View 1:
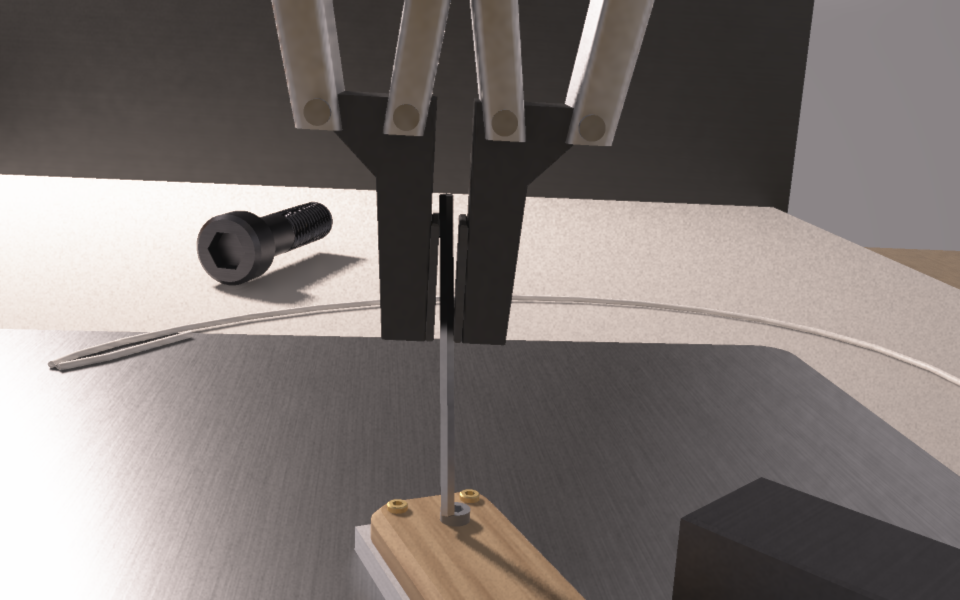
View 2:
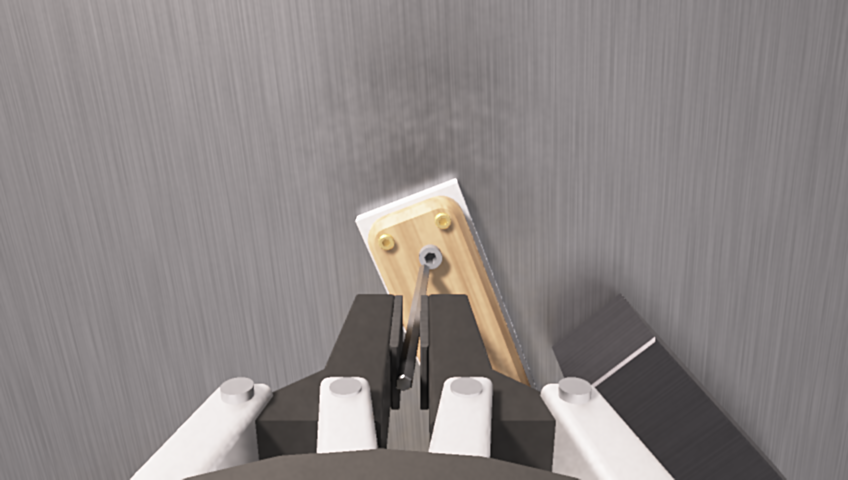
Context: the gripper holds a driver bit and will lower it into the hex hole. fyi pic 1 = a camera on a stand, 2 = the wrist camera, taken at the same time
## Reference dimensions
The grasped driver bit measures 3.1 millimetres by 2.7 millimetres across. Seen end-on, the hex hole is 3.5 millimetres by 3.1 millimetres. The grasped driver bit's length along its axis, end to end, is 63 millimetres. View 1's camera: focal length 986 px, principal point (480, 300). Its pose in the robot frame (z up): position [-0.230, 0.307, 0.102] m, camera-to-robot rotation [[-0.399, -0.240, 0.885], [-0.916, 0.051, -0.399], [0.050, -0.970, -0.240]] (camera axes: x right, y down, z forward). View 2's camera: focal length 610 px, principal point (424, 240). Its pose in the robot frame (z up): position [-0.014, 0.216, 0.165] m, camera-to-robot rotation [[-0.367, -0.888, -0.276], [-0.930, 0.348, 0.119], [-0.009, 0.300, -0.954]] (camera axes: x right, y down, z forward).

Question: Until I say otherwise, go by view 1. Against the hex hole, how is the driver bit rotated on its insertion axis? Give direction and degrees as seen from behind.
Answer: Clockwise 22°

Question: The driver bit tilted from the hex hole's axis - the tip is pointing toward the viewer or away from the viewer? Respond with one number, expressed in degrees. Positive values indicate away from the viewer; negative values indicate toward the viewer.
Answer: -3

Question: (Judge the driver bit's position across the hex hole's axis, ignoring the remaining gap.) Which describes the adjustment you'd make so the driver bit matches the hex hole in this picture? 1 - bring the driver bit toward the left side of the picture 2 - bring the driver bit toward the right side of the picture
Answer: 2

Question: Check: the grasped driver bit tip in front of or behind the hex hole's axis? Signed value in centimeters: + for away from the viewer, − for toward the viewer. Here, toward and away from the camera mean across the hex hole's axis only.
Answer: -0.30

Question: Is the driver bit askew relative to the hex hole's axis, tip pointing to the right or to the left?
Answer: right

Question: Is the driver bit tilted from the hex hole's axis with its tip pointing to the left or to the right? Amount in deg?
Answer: right, 3 degrees

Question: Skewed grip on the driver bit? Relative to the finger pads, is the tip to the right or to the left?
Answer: right
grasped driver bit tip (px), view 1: (447, 514)
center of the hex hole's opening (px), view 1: (455, 508)
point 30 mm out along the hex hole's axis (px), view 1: (462, 365)
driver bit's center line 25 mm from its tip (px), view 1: (447, 391)
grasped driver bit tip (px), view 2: (424, 269)
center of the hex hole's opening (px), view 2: (430, 258)
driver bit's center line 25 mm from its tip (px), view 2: (418, 302)
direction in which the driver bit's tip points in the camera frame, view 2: [0.06, -0.25, 0.97]
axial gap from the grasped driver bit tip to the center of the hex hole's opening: 0.02 cm
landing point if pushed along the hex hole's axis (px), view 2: (424, 269)
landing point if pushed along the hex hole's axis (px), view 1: (447, 515)

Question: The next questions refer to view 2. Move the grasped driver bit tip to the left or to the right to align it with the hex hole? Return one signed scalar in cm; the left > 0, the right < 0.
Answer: -0.15
